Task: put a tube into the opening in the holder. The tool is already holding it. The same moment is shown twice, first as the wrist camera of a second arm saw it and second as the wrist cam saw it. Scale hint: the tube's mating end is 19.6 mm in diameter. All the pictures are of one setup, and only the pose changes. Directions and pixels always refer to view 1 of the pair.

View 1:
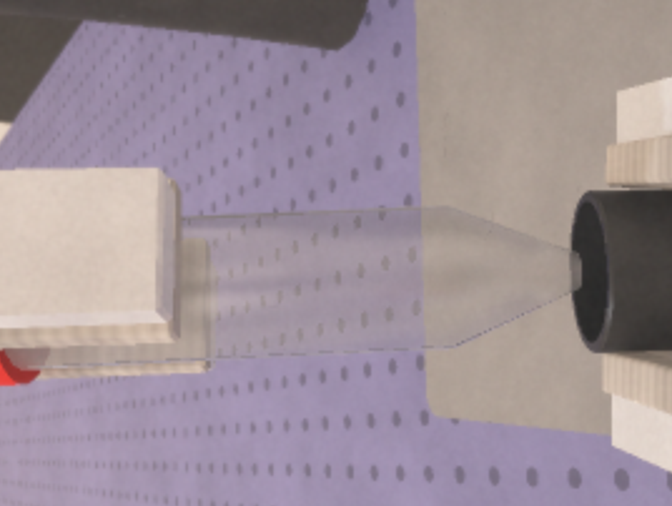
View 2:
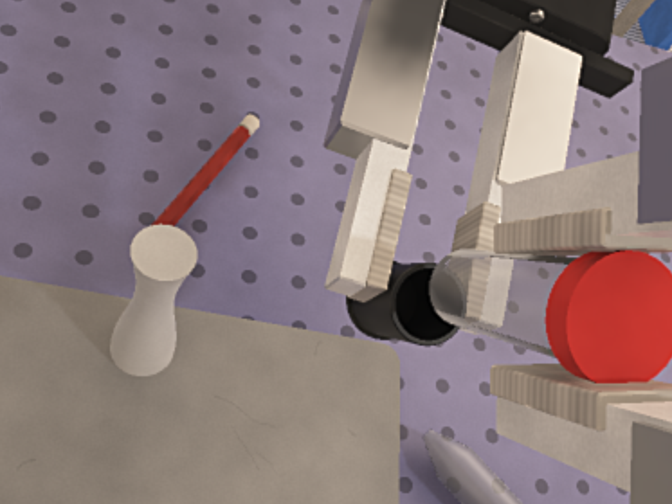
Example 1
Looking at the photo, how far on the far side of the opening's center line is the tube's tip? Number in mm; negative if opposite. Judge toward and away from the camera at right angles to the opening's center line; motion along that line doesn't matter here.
-6.3

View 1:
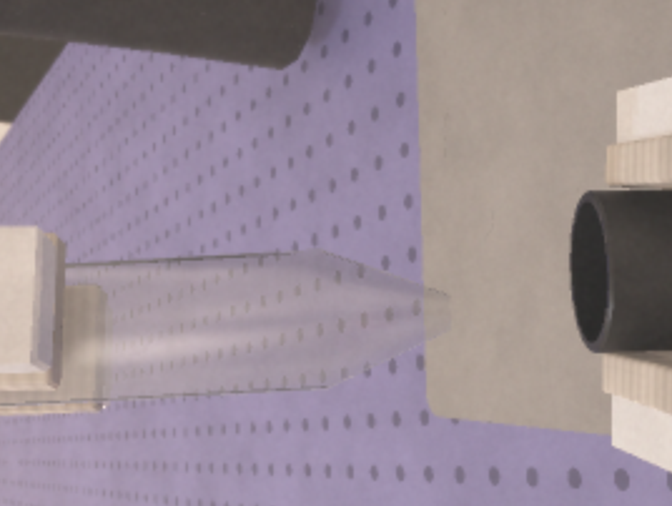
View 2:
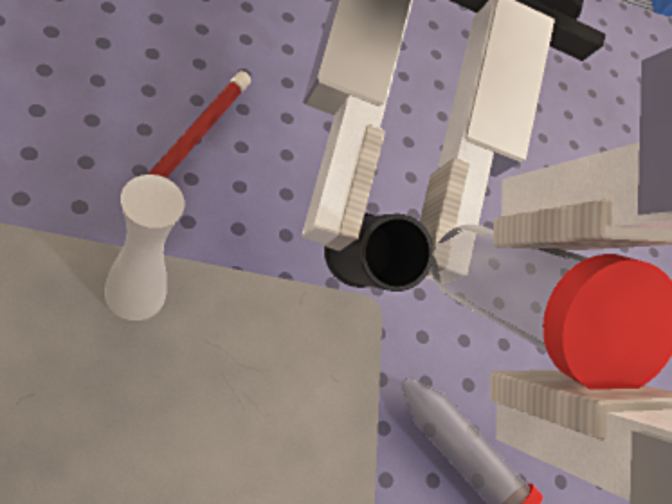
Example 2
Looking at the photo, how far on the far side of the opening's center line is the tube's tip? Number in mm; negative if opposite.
-2.1

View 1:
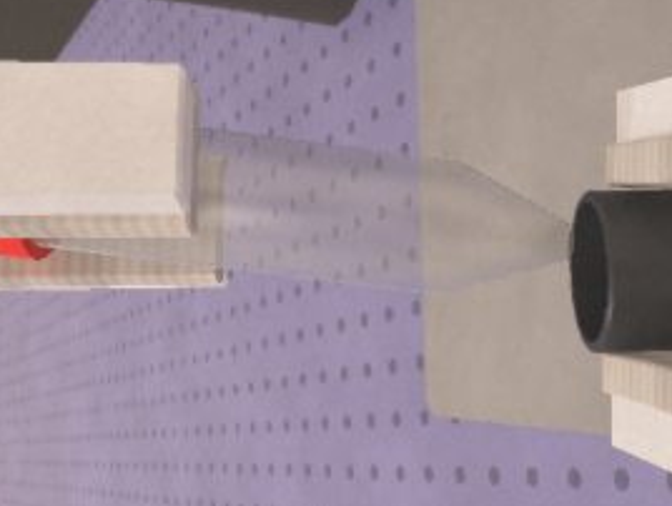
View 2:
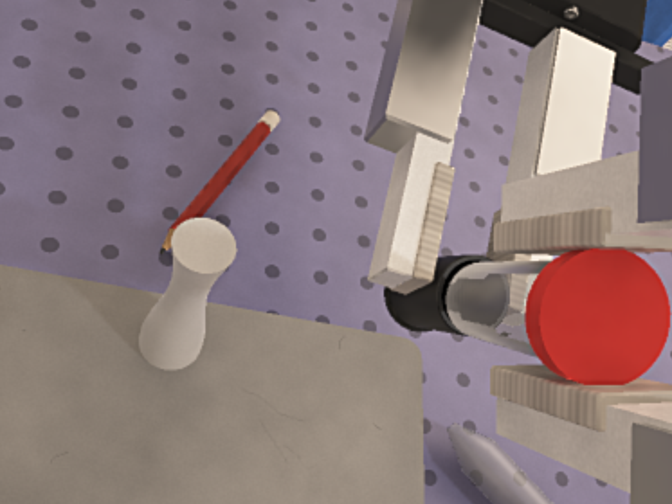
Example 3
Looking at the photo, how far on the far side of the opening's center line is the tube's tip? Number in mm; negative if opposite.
+1.6

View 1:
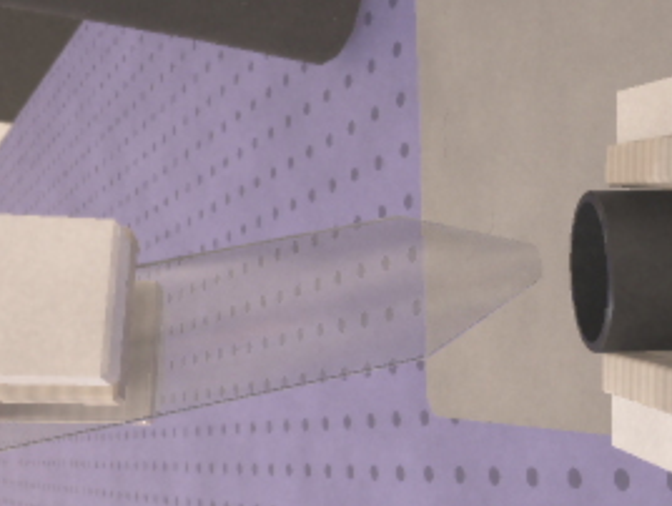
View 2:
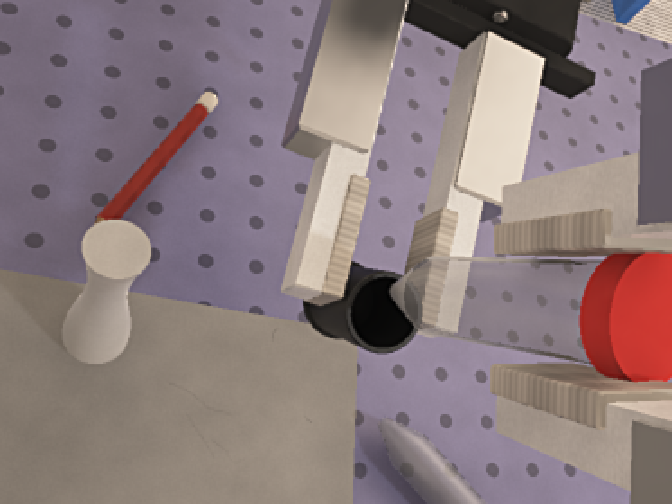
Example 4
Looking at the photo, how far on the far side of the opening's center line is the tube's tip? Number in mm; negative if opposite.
-6.5
